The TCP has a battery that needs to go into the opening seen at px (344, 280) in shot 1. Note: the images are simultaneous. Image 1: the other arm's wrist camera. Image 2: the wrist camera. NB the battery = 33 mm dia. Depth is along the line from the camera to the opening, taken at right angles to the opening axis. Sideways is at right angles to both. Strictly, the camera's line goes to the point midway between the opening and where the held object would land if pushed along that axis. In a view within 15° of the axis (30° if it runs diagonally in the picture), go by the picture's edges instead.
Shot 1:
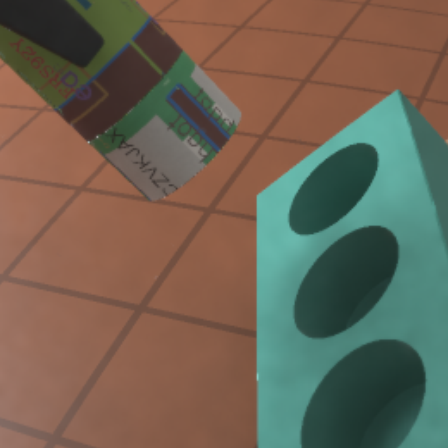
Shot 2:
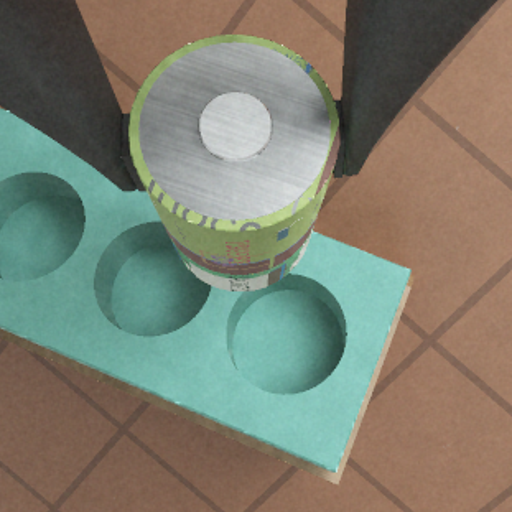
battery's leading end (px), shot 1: [193, 154]
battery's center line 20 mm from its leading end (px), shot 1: [140, 100]
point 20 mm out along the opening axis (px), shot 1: [290, 234]
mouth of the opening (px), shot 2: [153, 277]
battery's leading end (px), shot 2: [241, 222]
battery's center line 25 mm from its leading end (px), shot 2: [239, 192]
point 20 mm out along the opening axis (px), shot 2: [138, 257]
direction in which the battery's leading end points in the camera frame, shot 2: [-0.10, 0.28, 0.96]
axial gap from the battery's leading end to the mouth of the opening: 42 mm
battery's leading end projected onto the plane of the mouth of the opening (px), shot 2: [254, 269]
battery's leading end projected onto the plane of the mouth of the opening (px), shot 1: [300, 245]
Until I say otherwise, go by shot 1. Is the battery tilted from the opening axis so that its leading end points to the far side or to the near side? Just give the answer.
near side
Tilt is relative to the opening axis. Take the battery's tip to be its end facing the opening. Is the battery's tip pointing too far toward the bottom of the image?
Yes
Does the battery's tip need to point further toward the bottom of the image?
No
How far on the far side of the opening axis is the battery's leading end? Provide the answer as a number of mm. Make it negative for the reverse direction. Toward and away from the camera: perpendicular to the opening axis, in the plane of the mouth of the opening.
+29
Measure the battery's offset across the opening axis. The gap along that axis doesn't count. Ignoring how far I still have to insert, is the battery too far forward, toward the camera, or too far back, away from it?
It's too far back.
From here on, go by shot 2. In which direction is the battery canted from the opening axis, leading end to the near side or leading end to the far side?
far side
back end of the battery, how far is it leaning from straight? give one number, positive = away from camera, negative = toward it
-6°
